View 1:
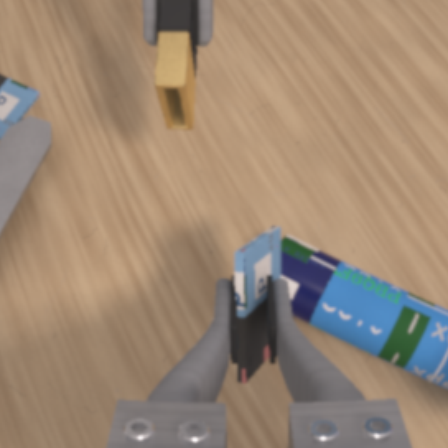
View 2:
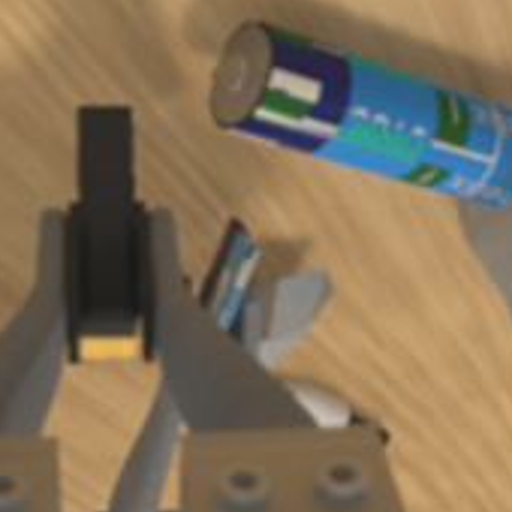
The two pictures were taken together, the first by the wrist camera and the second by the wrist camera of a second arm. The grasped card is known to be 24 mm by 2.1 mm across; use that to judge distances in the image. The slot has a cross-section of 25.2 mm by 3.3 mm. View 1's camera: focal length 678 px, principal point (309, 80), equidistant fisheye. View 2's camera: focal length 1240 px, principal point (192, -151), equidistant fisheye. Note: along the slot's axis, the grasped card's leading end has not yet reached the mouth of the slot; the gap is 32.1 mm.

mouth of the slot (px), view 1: (175, 109)
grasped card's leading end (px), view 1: (259, 238)
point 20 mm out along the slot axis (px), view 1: (171, 187)
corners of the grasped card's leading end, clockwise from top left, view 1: (234, 251), (272, 225), (280, 226), (243, 252)
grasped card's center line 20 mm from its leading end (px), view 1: (259, 317)
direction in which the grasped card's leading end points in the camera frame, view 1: [0.01, -1.00, -0.04]
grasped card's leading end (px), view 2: (228, 312)
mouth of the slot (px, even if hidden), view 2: (105, 259)
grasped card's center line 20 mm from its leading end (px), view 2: (217, 286)
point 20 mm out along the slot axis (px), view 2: (105, 292)
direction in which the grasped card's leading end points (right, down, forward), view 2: [0.07, -0.13, -0.99]
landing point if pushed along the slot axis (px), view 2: (249, 263)
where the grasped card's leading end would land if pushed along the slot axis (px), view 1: (259, 109)
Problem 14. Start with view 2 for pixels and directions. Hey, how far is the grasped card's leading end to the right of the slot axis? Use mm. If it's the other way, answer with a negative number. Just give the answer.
20
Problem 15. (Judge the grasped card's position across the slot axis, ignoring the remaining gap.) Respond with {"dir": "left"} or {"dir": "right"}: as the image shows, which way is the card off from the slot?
{"dir": "right"}
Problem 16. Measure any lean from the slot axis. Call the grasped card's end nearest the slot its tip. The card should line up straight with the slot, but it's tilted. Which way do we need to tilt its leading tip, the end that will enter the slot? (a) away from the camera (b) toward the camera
a
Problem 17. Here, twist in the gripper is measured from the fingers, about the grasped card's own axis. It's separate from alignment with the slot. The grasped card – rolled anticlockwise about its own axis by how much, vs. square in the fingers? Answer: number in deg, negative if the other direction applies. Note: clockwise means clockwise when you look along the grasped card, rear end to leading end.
22
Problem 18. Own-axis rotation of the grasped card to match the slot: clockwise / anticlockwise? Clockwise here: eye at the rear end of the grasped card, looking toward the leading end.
clockwise
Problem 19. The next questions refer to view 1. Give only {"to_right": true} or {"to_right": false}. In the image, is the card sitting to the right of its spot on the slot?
{"to_right": true}
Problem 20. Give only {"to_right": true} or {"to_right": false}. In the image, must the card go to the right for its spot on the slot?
{"to_right": false}
